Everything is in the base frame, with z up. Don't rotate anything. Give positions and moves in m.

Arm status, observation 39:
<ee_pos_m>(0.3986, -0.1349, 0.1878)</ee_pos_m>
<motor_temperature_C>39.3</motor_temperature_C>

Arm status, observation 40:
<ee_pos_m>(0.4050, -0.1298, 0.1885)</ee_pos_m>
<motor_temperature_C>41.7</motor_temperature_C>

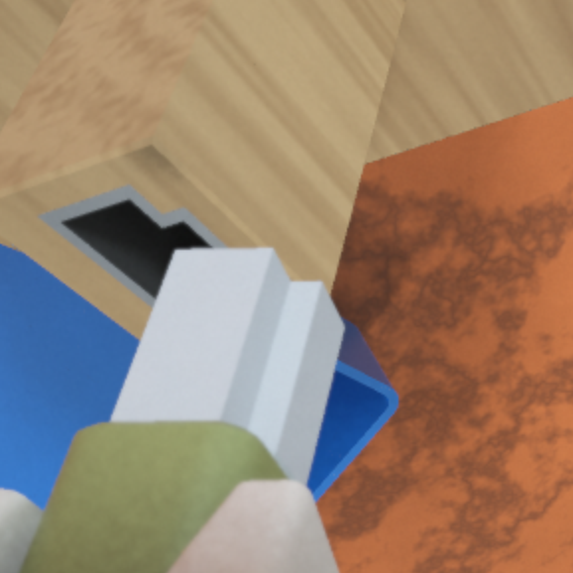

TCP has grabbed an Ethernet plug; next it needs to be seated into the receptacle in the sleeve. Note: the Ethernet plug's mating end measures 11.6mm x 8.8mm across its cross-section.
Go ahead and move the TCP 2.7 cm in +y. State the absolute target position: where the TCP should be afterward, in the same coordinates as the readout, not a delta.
(0.4050, -0.1028, 0.1885)
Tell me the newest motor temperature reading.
41.7 C
